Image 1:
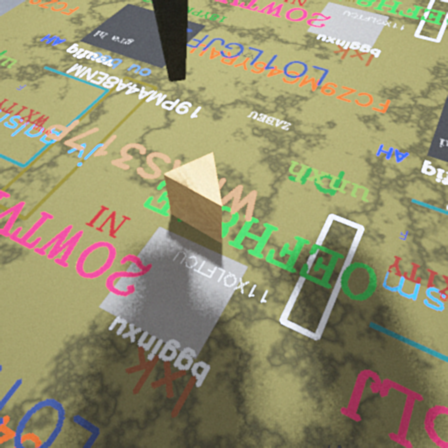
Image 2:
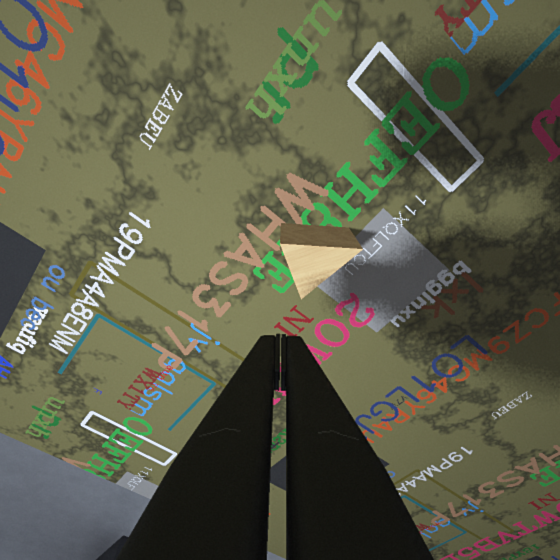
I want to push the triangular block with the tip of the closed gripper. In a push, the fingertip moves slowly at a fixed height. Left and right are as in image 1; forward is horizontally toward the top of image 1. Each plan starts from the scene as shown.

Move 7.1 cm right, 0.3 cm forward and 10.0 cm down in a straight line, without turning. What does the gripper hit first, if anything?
The table

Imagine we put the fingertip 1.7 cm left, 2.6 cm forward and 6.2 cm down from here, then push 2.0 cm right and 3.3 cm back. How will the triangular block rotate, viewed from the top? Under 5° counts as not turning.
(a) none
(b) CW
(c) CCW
a

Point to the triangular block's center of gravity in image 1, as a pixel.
(200, 197)
